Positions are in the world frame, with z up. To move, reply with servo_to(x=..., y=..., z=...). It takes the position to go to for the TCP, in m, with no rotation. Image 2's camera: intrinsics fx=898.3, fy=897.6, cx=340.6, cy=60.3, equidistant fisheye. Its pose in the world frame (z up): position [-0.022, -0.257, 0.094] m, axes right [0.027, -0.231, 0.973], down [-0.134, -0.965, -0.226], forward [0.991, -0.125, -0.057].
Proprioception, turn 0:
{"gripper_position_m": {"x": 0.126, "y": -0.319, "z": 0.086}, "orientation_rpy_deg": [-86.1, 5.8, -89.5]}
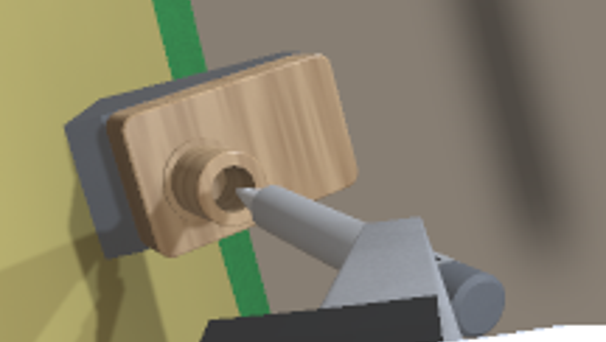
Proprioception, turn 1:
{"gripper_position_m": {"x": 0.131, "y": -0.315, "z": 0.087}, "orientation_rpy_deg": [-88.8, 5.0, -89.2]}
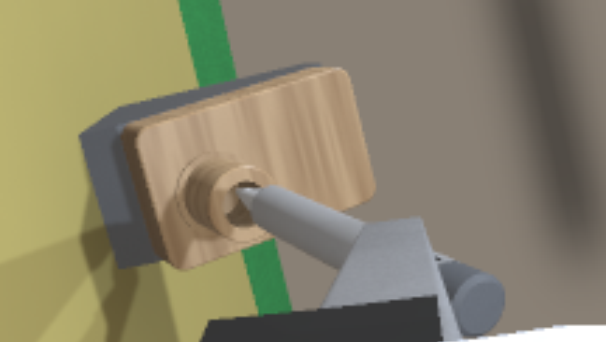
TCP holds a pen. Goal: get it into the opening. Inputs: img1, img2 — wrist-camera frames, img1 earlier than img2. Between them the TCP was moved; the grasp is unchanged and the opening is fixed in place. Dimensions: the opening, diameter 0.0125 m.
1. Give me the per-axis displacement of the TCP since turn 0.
{"x": 0.005, "y": 0.004, "z": 0.001}
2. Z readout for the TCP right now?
0.087 m
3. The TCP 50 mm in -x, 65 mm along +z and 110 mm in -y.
servo_to(x=0.081, y=-0.425, z=0.152)
